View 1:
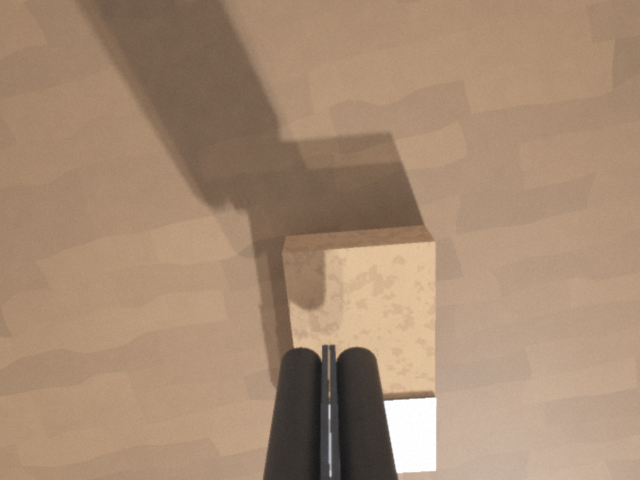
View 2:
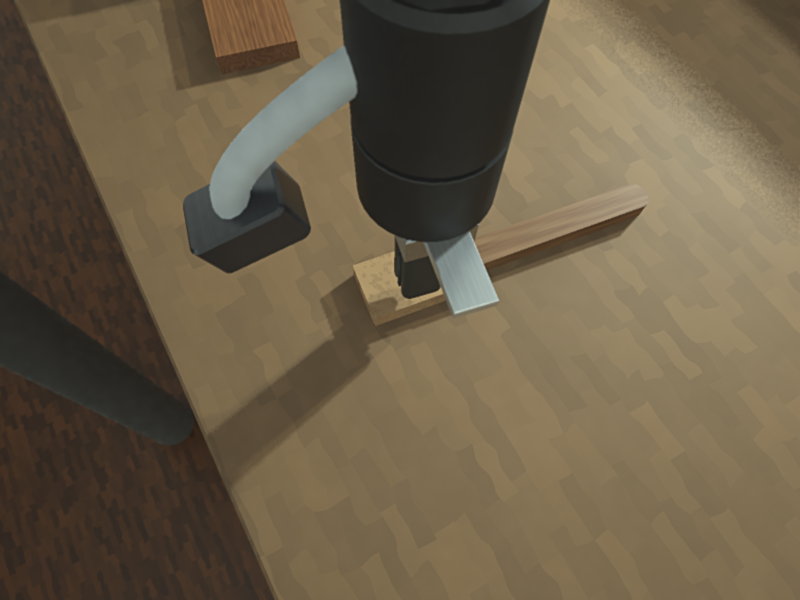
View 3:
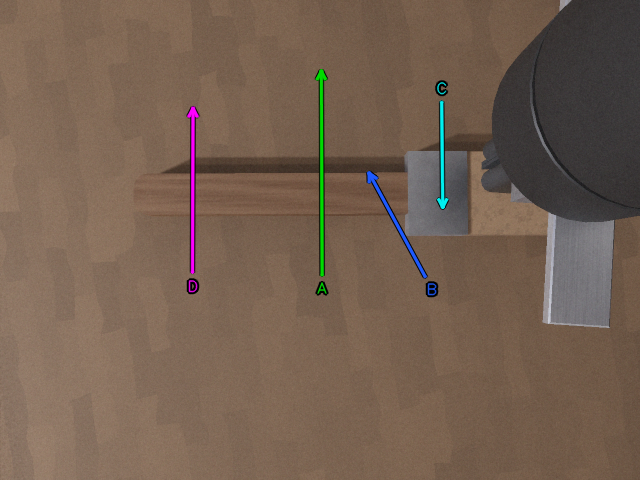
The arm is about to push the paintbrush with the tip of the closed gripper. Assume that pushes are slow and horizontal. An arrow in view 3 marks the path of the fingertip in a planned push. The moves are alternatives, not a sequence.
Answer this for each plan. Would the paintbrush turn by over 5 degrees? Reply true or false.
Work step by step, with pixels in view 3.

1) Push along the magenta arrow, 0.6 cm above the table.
Center of mass: (386, 194)
Path: (192, 272) to (193, 108)
Looking along the push, its line passes 8.6 cm left of the center of mass.
Pushing on the left turns it clockwise.
Answer: true

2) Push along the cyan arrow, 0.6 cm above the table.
Center of mass: (386, 194)
Path: (441, 102) to (442, 207)
Looking along the push, its line passes 2.5 cm left of the center of mass.
Pushing on the left turns it clockwise.
Answer: true
